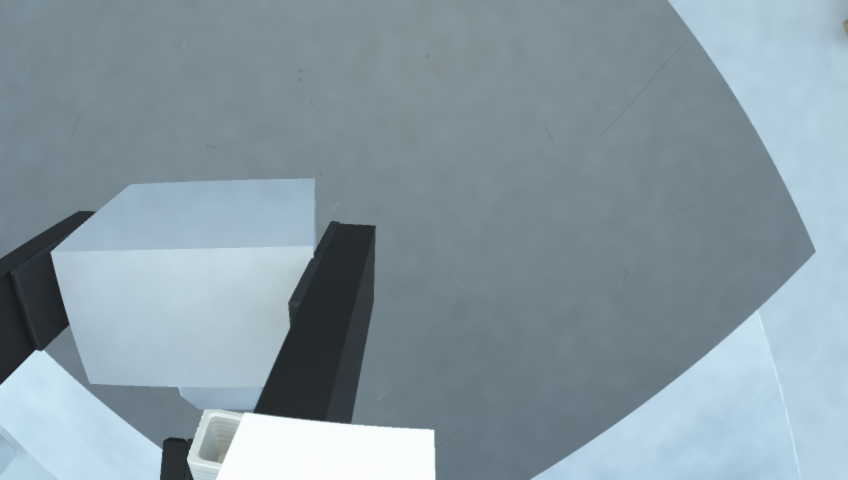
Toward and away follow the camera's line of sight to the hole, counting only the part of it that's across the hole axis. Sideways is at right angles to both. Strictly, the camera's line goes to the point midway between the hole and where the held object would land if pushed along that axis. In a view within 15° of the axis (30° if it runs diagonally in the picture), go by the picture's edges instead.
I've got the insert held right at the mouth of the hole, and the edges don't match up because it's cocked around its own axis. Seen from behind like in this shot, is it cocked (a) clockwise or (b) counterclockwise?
b
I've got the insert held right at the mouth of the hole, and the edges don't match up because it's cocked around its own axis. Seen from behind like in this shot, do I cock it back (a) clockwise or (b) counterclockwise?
a
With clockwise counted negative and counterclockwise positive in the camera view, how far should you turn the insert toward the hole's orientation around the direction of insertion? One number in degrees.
-9°
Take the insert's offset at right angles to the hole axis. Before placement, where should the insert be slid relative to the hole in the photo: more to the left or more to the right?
It should be slid more to the right.
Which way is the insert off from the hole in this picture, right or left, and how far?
Left, 2 mm
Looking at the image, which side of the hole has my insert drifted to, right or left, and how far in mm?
Left, 2 mm
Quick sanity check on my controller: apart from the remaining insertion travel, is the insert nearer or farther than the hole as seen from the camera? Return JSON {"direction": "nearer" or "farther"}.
{"direction": "farther"}
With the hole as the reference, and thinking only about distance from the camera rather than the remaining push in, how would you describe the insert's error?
Further from the camera than the target
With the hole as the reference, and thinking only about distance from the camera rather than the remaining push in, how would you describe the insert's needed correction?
Closer to the camera
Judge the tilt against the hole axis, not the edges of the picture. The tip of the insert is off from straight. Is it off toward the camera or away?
toward
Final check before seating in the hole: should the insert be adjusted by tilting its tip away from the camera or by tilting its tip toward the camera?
It should be adjusted by tilting its tip 9° away from the camera.
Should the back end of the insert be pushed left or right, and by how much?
Right, 3°
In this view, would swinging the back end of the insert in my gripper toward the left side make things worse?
Yes
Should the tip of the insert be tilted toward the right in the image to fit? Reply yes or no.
no
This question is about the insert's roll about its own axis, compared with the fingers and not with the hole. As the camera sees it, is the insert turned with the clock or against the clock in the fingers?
against
